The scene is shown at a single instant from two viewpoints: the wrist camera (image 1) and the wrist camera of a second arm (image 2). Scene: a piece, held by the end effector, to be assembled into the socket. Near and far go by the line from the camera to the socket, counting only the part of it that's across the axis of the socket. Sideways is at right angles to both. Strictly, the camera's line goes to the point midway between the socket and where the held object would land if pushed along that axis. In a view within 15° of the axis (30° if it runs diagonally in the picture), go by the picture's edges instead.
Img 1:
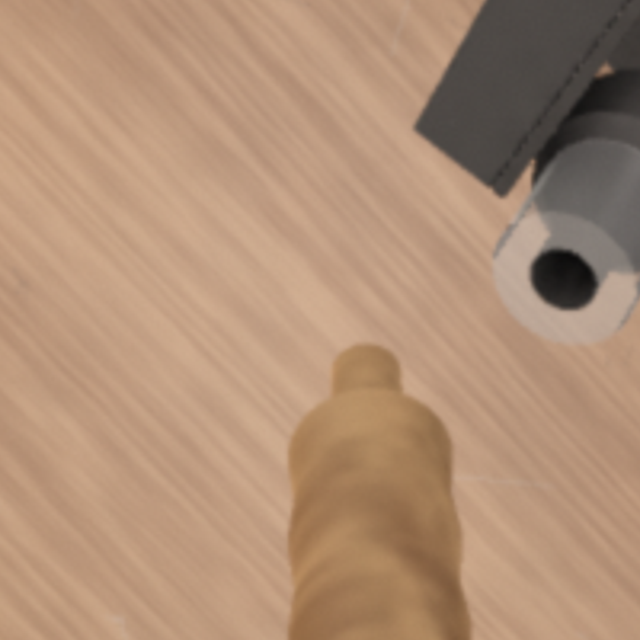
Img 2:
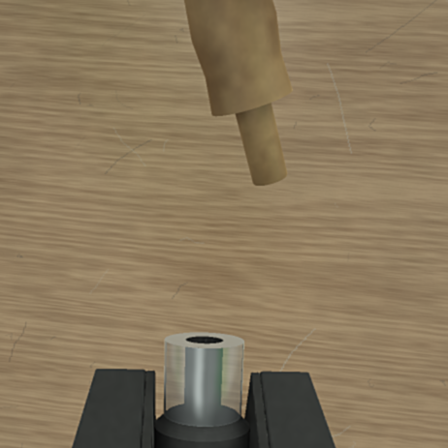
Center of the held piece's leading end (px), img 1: (365, 372)
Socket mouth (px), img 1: (563, 279)
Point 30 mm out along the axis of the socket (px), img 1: (430, 496)
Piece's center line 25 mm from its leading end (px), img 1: (377, 582)
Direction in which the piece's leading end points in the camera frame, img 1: [-0.05, -0.66, 0.75]
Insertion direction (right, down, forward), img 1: [0.37, -0.66, 0.65]
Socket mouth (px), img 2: (204, 339)
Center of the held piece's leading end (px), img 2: (270, 179)
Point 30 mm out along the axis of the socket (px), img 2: (210, 140)
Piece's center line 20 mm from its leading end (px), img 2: (235, 33)
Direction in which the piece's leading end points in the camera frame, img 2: [0.29, 0.83, 0.47]
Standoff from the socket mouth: 24.6 mm
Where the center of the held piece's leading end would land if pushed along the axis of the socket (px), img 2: (262, 342)
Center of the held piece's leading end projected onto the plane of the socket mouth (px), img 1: (482, 204)
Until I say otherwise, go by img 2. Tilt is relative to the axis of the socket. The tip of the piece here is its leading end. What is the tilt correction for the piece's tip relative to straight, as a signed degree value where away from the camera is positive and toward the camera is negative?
-18°
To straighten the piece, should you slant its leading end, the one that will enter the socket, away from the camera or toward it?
toward
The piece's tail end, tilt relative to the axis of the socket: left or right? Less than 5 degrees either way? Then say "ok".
Left
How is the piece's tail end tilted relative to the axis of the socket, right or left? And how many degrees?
Left, 17 degrees
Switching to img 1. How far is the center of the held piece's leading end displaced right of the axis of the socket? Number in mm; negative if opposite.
-8.9
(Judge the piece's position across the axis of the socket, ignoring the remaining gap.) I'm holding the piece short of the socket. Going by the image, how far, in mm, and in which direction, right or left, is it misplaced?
8.9 mm, left
